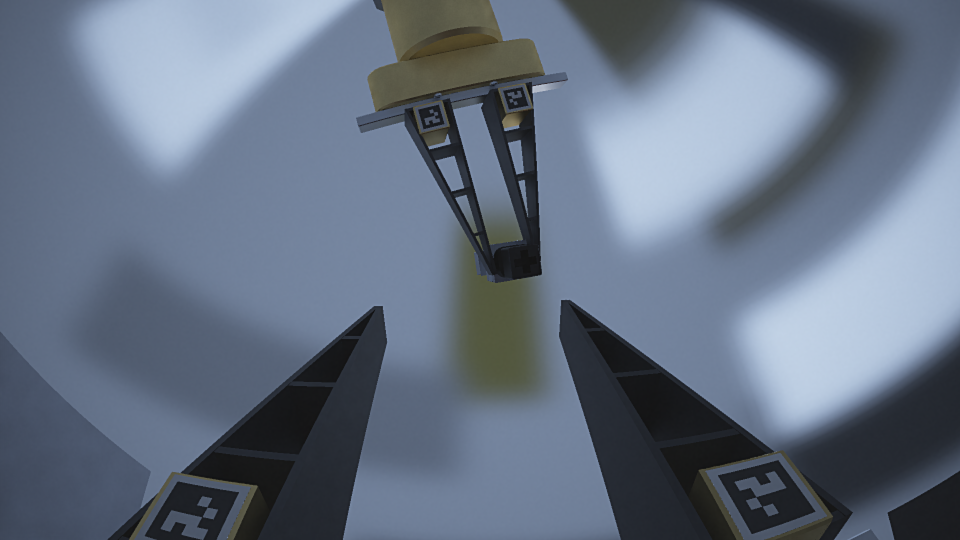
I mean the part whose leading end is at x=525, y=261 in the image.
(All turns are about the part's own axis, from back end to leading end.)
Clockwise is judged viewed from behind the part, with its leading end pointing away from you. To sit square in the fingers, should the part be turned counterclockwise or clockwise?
clockwise

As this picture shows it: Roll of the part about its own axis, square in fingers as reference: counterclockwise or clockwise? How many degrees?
clockwise, 7°

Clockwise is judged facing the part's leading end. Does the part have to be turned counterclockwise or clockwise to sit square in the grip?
counterclockwise
